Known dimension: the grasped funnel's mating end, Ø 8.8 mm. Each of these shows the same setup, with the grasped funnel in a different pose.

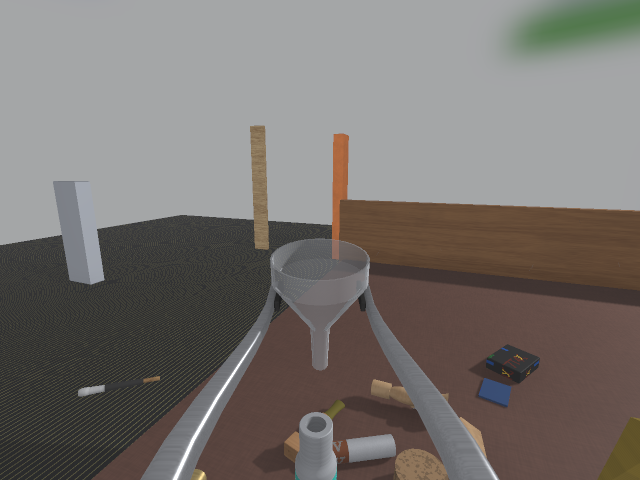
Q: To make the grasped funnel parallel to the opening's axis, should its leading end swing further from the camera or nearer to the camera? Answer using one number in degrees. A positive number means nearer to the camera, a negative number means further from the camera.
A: 10
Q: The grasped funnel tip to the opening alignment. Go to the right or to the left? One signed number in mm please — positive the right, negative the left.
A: -1.8
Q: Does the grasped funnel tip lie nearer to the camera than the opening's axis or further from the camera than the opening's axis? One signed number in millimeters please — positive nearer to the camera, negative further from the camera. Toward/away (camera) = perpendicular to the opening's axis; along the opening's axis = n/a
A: -3.3
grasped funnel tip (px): x=319, y=364
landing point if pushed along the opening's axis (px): x=319, y=418

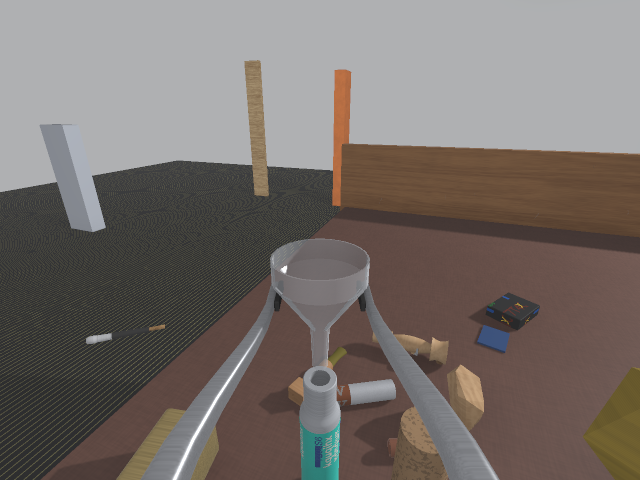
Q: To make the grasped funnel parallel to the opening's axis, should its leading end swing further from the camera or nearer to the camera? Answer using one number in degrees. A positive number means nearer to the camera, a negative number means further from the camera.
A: 0
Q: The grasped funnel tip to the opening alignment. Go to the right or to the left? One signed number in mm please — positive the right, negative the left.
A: 0.0
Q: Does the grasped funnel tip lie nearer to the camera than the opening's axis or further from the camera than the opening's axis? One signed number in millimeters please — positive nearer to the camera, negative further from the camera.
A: 0.0
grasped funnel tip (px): x=319, y=364
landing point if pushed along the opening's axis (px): x=319, y=377

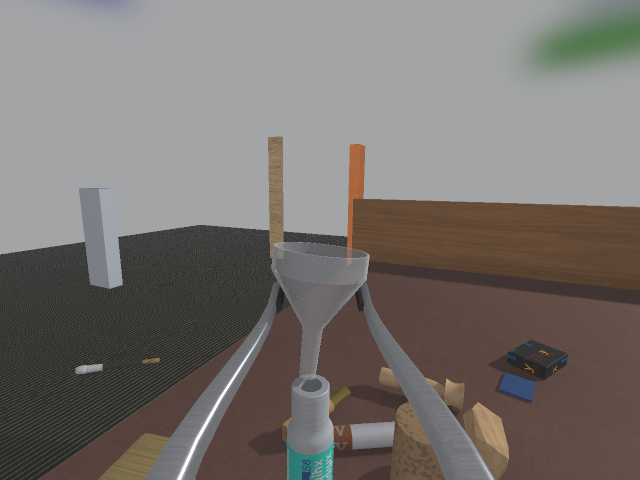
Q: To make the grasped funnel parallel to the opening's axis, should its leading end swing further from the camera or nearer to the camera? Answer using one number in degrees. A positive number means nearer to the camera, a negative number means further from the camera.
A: -4
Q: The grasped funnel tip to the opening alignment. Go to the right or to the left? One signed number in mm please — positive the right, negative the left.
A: 1.5
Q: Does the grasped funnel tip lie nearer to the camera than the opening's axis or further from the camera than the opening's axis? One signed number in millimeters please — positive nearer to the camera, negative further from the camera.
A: -3.0
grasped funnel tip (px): x=307, y=375
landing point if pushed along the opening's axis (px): x=307, y=380

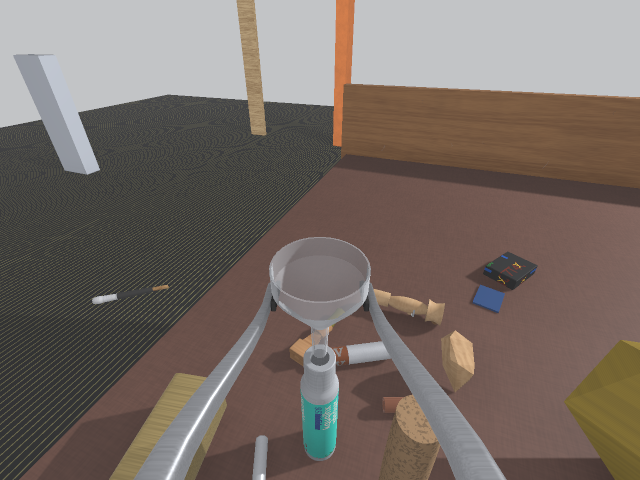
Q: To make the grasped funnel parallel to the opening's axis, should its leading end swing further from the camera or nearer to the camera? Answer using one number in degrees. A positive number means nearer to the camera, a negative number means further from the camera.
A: 3
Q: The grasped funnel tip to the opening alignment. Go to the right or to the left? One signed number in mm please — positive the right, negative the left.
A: -0.1
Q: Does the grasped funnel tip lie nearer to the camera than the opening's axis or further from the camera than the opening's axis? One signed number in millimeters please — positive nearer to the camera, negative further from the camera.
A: -1.3
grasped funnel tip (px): x=319, y=351
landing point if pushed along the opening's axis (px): x=319, y=354

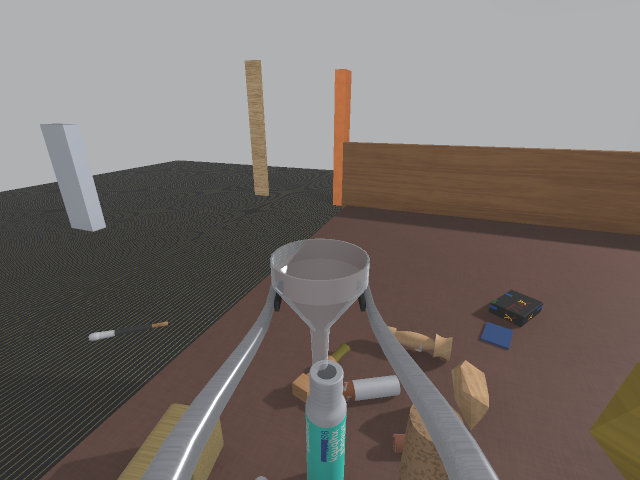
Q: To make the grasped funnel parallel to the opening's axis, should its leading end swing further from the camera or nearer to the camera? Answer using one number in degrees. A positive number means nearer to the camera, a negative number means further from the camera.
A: 0
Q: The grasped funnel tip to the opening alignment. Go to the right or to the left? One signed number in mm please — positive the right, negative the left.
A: 3.1
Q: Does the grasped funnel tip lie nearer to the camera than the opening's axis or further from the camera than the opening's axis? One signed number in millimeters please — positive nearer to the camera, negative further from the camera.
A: 0.8
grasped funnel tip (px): x=319, y=364
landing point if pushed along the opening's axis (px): x=319, y=372

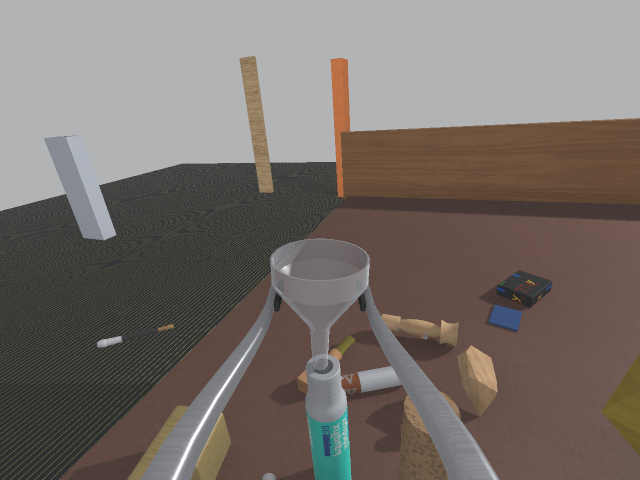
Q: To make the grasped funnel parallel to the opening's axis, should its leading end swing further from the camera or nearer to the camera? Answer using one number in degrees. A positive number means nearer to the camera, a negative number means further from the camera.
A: -1
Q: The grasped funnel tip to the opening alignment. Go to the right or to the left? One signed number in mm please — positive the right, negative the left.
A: 1.3
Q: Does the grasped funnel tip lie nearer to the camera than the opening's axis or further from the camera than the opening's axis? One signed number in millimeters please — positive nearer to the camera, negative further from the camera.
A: -0.5
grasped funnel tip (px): x=319, y=364
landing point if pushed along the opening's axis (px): x=320, y=365

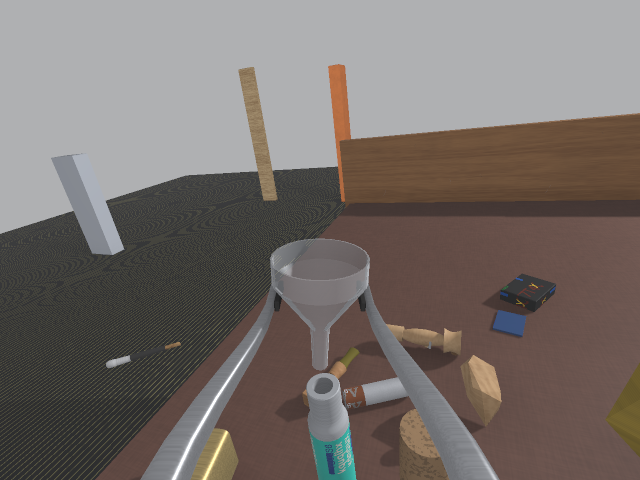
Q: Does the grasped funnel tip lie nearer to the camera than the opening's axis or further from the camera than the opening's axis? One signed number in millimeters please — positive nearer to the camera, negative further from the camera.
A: -2.0
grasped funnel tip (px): x=319, y=364
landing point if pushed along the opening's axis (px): x=322, y=382

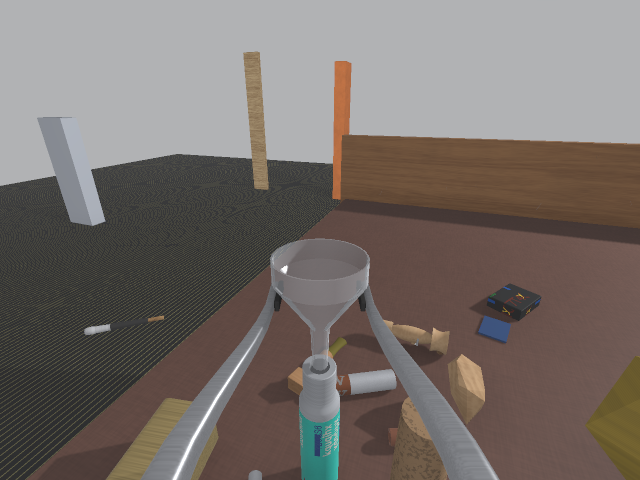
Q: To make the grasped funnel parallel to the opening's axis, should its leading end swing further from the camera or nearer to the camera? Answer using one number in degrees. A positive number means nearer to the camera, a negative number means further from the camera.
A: -1
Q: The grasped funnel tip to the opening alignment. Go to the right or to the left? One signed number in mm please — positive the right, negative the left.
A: -0.3
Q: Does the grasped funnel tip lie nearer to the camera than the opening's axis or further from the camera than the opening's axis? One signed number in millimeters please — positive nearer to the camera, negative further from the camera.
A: 0.2
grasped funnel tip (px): x=319, y=364
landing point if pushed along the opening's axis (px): x=320, y=366
